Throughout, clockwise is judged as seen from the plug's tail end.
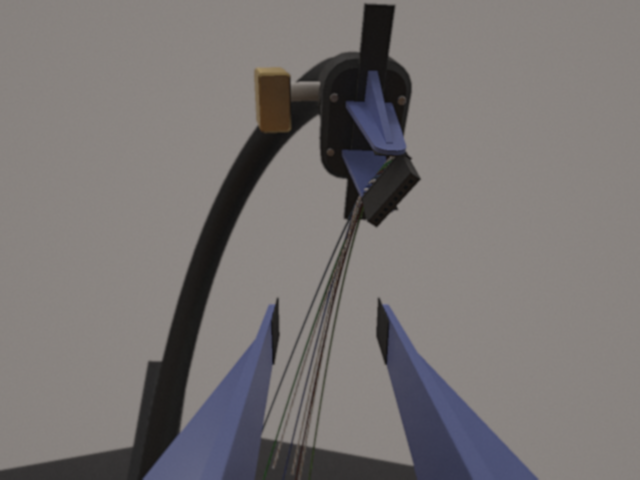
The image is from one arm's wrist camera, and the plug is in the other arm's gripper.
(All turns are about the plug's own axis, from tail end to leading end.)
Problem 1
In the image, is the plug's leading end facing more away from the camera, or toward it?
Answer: toward
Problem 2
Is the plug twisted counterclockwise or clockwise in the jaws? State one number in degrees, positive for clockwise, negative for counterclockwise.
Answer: -31.7
